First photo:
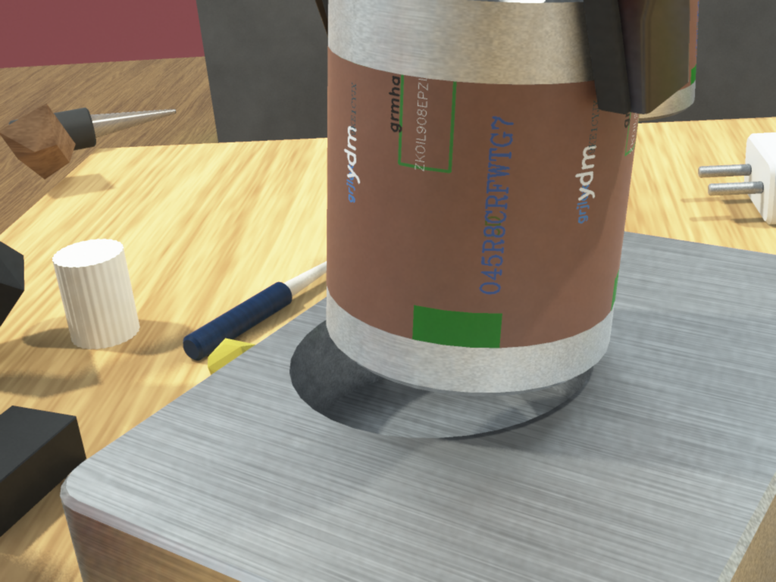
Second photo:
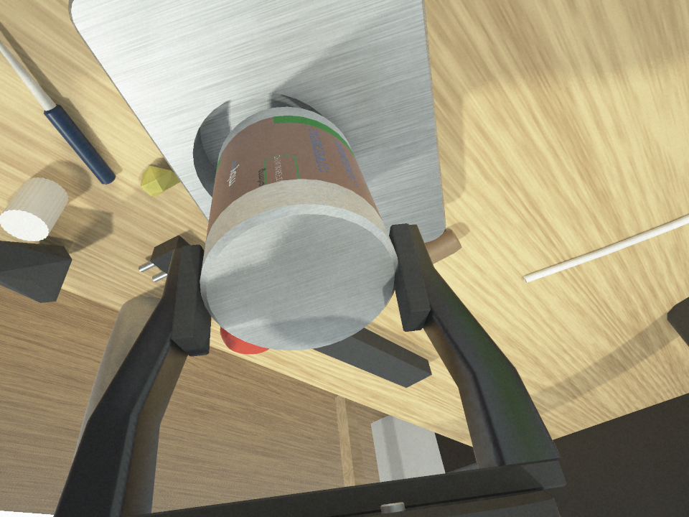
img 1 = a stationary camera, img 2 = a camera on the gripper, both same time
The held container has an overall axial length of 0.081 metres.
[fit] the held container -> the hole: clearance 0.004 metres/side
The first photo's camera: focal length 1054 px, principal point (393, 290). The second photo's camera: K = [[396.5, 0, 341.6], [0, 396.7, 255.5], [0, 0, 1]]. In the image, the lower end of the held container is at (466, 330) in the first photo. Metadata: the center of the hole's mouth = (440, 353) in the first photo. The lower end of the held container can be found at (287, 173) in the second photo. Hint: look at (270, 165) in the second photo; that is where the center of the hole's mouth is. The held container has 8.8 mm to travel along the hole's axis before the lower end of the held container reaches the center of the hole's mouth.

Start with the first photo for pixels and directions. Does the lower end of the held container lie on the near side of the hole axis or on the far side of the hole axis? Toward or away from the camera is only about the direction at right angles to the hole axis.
near side
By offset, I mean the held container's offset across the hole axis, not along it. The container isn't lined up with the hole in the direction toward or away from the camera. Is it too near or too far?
Too near
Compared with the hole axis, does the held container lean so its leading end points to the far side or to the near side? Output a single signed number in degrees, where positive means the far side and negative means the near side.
-1
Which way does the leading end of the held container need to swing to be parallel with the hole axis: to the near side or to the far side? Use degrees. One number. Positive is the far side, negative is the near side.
1
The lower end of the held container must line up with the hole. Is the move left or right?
left
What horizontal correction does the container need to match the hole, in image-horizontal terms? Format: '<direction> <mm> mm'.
left 6 mm
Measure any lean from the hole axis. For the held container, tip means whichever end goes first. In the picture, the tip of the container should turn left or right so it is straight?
right
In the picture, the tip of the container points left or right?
left
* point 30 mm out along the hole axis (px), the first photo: (432, 237)
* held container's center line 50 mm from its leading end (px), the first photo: (480, 118)
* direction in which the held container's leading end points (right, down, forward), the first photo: [-0.03, 0.91, 0.41]
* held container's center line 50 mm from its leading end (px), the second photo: (296, 235)
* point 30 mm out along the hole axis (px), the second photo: (269, 203)
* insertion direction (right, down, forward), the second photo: [-0.11, -0.71, 0.69]
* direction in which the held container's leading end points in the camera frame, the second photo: [-0.17, -0.63, 0.75]
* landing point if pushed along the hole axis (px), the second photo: (287, 163)
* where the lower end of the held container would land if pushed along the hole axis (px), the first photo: (468, 363)
